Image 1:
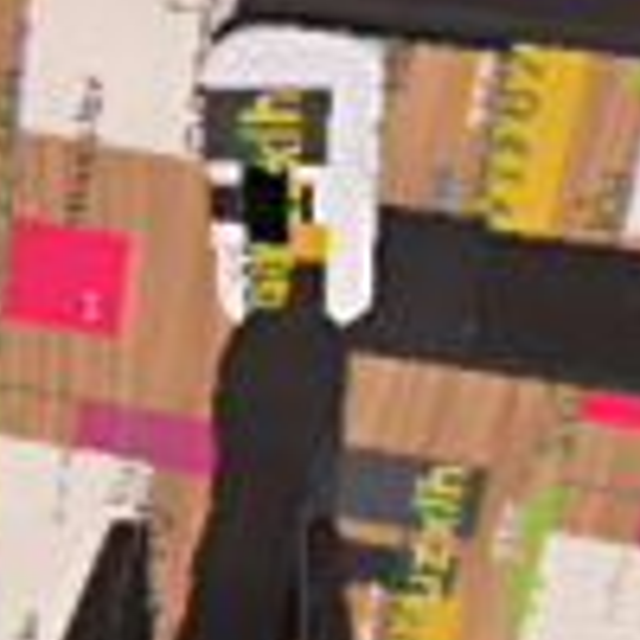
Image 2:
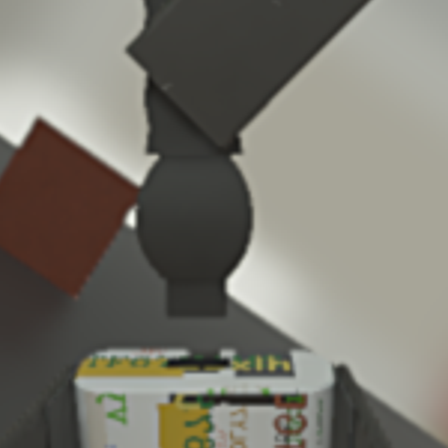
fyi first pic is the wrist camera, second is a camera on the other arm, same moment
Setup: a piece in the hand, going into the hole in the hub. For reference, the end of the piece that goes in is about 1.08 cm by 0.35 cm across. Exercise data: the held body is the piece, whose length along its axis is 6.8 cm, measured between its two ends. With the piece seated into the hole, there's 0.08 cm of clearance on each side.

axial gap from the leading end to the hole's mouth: 11.5 mm
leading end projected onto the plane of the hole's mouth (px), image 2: [198, 373]
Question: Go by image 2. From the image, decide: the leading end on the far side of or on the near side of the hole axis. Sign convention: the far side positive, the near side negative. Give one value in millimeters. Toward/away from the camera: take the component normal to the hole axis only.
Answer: -5.0
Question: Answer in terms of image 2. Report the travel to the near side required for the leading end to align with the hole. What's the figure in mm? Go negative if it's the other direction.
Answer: -5.0
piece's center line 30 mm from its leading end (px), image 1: [259, 540]
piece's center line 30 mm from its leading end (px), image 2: [195, 144]
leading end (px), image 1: [310, 290]
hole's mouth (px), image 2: [199, 362]
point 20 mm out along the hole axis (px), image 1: [259, 356]
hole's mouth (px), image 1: [267, 206]
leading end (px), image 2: [197, 315]
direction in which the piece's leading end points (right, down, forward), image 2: [0.00, 0.98, 0.20]
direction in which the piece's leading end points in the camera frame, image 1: [0.18, -0.81, 0.56]
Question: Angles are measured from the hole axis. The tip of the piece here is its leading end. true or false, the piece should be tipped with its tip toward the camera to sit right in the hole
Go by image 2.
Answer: false
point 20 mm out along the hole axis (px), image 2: [197, 261]
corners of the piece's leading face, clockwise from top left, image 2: [169, 313], [226, 313], [226, 317], [168, 317]
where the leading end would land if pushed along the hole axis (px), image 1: [313, 206]
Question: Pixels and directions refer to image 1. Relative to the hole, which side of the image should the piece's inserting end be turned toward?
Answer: Left
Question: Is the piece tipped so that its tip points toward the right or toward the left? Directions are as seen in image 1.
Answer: Its tip points toward the right.
